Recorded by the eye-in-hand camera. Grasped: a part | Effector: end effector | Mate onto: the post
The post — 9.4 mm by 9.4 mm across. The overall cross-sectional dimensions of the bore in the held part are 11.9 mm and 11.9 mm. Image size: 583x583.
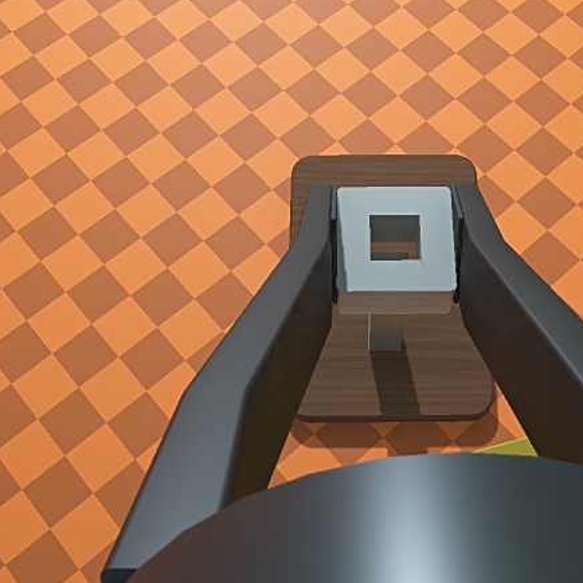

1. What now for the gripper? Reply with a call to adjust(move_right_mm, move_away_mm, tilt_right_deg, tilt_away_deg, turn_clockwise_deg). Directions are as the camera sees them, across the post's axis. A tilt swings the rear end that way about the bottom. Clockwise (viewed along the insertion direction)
adjust(-0.6, -0.8, 0, 0, 0)
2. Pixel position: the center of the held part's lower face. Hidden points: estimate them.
[392, 263]
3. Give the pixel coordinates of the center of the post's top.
[389, 269]
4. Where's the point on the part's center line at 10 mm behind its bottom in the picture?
[394, 245]
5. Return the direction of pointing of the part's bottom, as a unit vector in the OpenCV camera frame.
[-0.01, 0.43, 0.90]
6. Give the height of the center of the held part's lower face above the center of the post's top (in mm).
2.0
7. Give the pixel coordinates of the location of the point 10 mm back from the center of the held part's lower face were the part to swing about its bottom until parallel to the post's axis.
[394, 245]
